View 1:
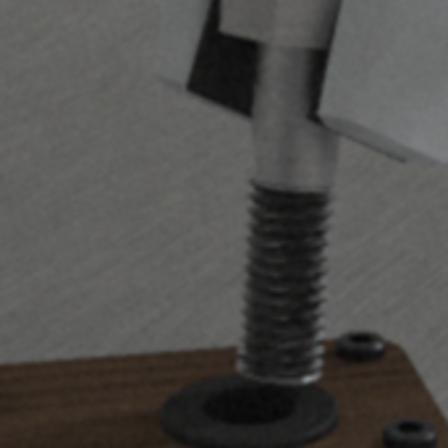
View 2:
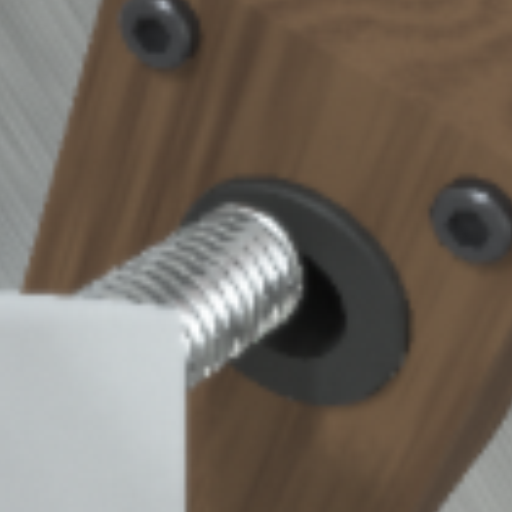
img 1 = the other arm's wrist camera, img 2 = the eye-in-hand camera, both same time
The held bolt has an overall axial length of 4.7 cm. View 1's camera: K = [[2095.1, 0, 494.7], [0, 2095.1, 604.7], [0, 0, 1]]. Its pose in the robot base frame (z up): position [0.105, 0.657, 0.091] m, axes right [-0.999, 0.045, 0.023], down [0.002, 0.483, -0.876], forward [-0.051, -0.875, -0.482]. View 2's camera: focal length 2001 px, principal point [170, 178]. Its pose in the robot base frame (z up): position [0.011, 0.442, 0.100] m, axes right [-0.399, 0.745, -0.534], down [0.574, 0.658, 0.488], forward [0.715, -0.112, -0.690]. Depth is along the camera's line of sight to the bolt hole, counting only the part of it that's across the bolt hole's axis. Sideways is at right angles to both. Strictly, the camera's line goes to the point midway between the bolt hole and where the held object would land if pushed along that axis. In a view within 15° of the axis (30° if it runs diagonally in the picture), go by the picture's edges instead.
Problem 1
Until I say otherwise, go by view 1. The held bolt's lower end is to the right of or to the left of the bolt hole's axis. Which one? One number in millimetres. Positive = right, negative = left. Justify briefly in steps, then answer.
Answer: Leading end at [278, 374], bolt hole at [249, 406]
Gap along the axis ≈ 2.5 mm
Pushed straight in, it lands at [279, 394]
Its miss has a component of 30.2 px right
Scale that way ≈ 8.85 px/mm
Offset = 30.2 / 8.85 = 3.4 mm
Answer: 3.4

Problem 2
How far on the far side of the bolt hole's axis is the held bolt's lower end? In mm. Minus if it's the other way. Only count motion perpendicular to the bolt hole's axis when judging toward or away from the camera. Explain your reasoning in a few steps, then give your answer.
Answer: View 1: leading end at [278, 374], bolt hole at [249, 406]
View 2: leading end at [250, 263], bolt hole at [283, 300]
Let g be the gap along the axis, d the offset away from view 1's camera, and s the offset to the right in view 1
s ≈ 3.4 mm
In view 1 it looks 3.6 mm out along the axis: 0.92 g + 0.4 d = 3.6
In view 2 it looks -3.6 mm across the axis (right is positive): -0.99 d - 0.1 s = -3.6
Solving: g = 2.5 mm, d = 3.3 mm
Answer: 3.3

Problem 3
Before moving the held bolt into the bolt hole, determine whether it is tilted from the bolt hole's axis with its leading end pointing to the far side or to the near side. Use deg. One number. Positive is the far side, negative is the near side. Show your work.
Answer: If it were straight, the held bolt would be seen about 67° from end-on
It's seen about 75° from end-on
Its tail end leans 75 - 67 = 8° to the far side, so its leading end points to the near side
Answer: -8

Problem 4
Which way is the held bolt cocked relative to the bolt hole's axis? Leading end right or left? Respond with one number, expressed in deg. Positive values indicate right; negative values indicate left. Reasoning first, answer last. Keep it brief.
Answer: Leading end at [278, 374]
30 mm back along its center line: [298, 107]
If it were straight, that would be at [271, 113]
The difference has a component of 28.0 px right
At about 9.32 px/mm, that's 28.0 / 9.32 = 3.0 mm
Its tail end leans asin(3.0 / 30) = 6° that way, so its leading end points left
Answer: -6

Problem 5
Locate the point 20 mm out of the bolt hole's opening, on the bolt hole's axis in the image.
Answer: [243, 236]

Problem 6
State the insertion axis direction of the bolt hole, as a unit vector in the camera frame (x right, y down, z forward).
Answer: [-0.02, 0.88, 0.48]

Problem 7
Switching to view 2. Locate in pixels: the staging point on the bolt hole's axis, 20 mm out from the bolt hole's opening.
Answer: [138, 453]

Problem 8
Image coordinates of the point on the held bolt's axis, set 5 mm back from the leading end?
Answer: [211, 289]

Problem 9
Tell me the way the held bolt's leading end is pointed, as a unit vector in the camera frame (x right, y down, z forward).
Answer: [0.59, -0.34, 0.73]

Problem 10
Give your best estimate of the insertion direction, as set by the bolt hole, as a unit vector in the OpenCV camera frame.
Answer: [0.53, -0.49, 0.69]

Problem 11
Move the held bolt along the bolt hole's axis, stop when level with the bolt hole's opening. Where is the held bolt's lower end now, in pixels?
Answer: [267, 246]
